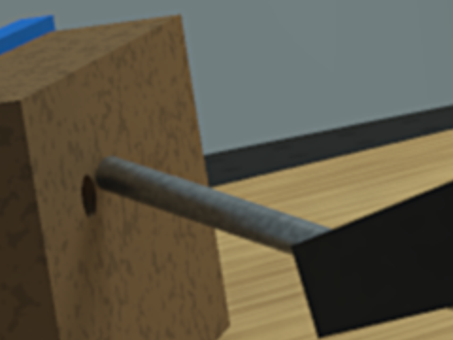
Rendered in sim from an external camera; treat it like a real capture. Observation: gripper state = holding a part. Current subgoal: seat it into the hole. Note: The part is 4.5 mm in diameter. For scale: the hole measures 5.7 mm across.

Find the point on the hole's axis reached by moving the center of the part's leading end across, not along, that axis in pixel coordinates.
(98, 195)
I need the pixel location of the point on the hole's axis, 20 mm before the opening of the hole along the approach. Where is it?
(242, 178)
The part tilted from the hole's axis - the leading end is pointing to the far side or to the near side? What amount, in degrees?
29 degrees to the far side
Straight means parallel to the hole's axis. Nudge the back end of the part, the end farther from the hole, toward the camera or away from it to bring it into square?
Away from it
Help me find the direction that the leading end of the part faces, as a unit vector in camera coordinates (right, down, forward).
[-0.79, -0.17, 0.59]
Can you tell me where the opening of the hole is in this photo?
(89, 197)
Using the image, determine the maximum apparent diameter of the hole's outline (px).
45
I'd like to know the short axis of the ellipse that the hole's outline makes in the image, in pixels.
15
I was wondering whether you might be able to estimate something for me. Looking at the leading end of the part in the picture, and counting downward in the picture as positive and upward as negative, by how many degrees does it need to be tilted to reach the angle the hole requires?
+18°
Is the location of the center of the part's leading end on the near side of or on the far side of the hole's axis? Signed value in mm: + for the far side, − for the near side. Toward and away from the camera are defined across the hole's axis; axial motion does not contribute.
4.4
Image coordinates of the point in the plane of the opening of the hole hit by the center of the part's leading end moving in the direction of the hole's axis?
(97, 173)
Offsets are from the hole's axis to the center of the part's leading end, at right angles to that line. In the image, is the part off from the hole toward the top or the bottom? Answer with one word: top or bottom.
top
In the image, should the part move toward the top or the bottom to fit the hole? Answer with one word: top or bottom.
bottom
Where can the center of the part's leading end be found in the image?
(107, 172)
